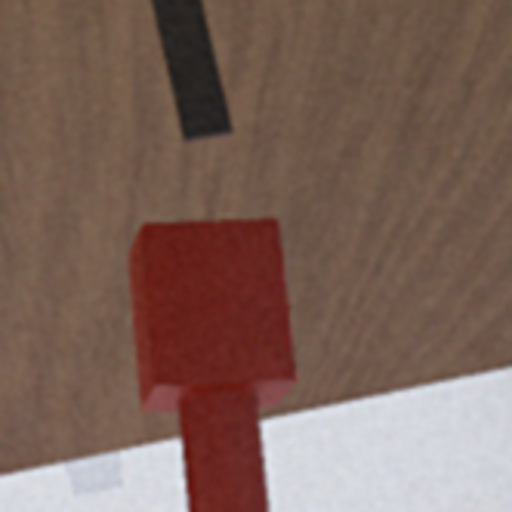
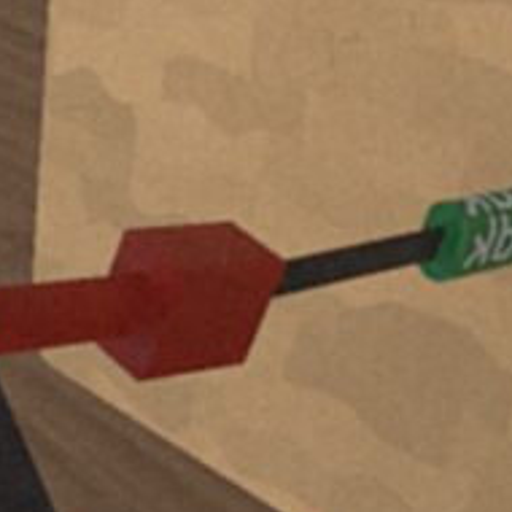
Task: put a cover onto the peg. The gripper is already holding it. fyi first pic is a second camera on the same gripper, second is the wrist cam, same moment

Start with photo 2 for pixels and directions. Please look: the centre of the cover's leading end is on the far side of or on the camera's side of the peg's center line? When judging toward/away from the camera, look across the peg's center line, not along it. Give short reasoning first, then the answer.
Photo 2: leading end at (237, 292), peg at (269, 281)
Photo 1: leading end at (201, 236), peg at (208, 136)
Let g be the gap along the axis, d the offset away from photo 2's camera, and s the offset downward in photo 2
s ≈ 0.4 mm
In photo 2 it looks 3.5 mm out along the axis: 0.73 g + 0.69 d = 3.5
In photo 1 it looks 8.8 mm out along the axis: 0.94 g + 0.3 d - 0.14 s = 8.8
Solving: g = 11.8 mm, d = -7.4 mm
Final answer: Camera's side

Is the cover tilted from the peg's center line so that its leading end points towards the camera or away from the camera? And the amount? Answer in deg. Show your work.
If it were straight, the cover would be seen about 48° from end-on
It's seen about 41° from end-on
Its rear end leans 48 - 41 = 7° towards the camera, so its leading end points away from the camera
Final answer: Away, 7°

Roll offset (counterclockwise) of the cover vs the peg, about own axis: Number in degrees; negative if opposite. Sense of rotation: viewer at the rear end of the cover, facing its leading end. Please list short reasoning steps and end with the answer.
Across its leading end, its midline runs from (216, 343) to (259, 239)
Matched to the peg, that would run from (216, 343) to (259, 239)
So it's rolled about 0°
Final answer: 0

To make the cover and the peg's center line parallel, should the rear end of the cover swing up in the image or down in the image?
Down
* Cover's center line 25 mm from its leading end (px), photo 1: (227, 496)
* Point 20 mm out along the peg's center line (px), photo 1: (254, 329)
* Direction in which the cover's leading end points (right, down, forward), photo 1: [-0.05, -0.97, 0.23]
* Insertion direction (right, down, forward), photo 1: [-0.19, -0.97, 0.17]
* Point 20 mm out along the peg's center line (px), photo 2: (134, 312)
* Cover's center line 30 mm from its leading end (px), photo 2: (23, 318)
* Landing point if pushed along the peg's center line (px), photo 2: (315, 274)
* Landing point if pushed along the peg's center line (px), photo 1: (174, 121)

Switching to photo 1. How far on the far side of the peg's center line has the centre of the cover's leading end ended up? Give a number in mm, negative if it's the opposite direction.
-6.6

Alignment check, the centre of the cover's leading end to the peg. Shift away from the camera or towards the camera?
Away
